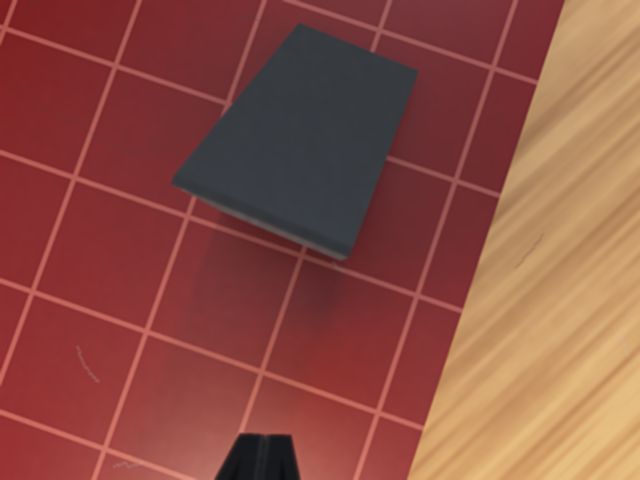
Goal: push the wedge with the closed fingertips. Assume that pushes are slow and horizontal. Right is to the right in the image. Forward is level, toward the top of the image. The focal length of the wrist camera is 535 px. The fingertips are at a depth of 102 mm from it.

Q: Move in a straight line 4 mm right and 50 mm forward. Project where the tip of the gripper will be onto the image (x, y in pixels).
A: (286, 206)

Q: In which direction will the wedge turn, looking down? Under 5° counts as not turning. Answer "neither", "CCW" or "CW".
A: neither

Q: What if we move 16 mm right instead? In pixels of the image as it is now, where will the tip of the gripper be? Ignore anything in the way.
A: (348, 466)

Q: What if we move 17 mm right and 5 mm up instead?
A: (356, 477)

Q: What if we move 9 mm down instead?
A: (271, 449)

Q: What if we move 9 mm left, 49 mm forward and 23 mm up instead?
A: (190, 192)

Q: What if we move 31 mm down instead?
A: (279, 419)

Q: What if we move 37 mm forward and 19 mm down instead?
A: (276, 270)
